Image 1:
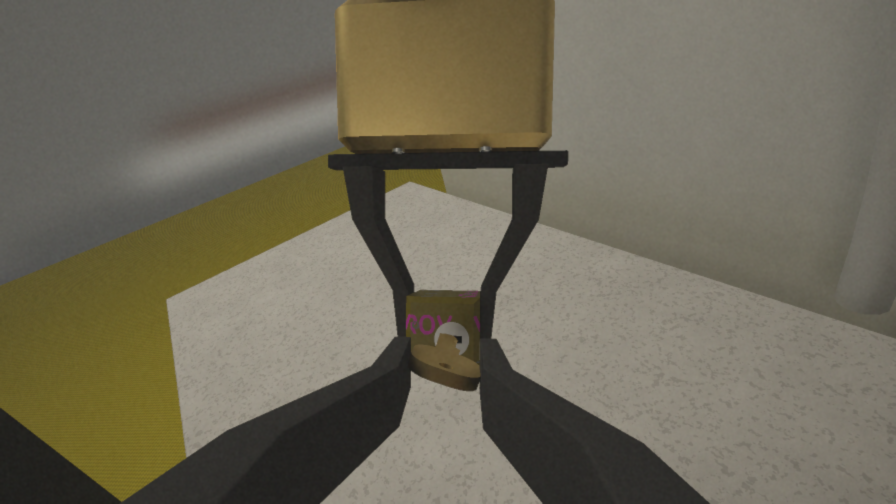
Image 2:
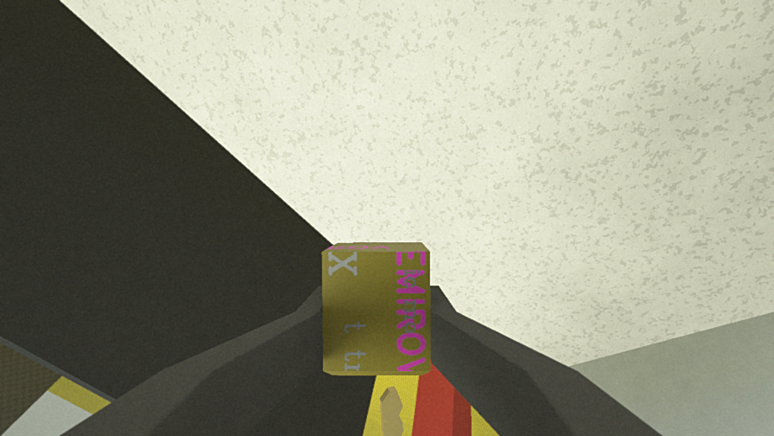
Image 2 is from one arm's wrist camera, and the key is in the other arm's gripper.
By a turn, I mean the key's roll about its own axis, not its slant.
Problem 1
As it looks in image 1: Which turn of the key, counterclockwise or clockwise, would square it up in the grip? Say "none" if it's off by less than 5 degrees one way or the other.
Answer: counterclockwise

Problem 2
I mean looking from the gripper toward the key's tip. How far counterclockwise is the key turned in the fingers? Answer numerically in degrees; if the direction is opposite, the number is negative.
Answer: -16.9

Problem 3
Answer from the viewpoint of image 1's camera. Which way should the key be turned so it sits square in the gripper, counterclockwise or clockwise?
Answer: counterclockwise
